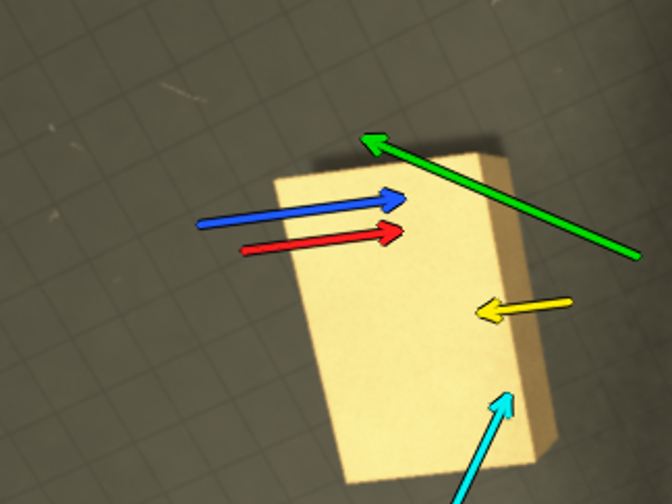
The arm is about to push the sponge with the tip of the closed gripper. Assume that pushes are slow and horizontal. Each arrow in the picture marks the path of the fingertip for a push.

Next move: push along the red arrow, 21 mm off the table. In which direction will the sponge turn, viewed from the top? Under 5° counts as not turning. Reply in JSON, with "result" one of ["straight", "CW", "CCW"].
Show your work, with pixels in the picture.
The push goes from [244, 250] to [398, 231].
In the picture, it goes mostly right.
The center of mass is at [427, 319]. Projected to the push's height, it's at [420, 322].
The push's line passes above the center of mass.
Pushing right, above the center of mass, turns it clockwise.
Answer: {"result": "CW"}
